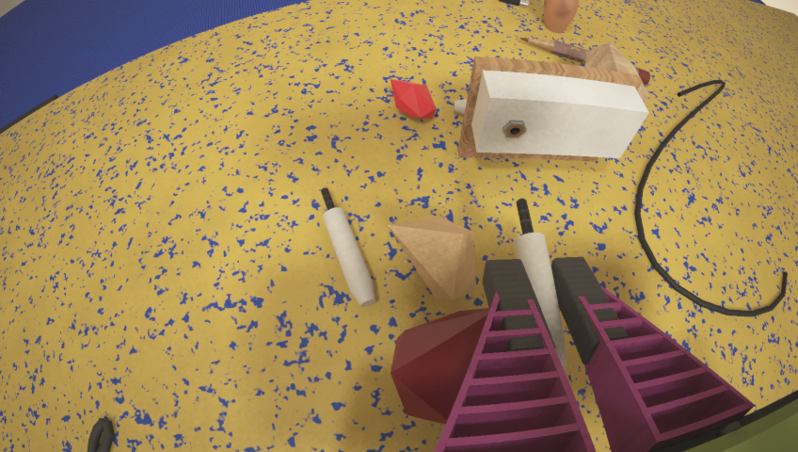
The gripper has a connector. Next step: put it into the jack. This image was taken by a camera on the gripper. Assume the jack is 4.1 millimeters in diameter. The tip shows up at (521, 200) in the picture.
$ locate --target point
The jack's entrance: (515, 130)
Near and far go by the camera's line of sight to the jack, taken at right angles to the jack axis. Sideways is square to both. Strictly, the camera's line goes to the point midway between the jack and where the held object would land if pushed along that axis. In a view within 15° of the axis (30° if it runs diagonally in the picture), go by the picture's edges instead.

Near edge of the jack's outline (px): (514, 127)
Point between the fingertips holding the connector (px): (534, 270)
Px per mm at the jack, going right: 2.5
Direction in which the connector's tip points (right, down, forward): [-0.03, -0.87, 0.49]
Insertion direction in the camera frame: [-0.02, -0.87, 0.49]
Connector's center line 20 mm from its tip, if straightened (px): (532, 258)

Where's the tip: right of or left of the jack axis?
Left

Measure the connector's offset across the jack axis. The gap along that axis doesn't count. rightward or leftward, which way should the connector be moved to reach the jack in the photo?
rightward

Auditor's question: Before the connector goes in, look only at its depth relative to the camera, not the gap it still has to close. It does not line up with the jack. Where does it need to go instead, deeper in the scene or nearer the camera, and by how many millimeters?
Deeper in the scene, 9 mm

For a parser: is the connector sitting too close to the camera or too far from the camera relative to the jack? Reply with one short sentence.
It is too close to the camera.

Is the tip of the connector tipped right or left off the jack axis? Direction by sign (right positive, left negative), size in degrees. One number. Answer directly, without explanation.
-1
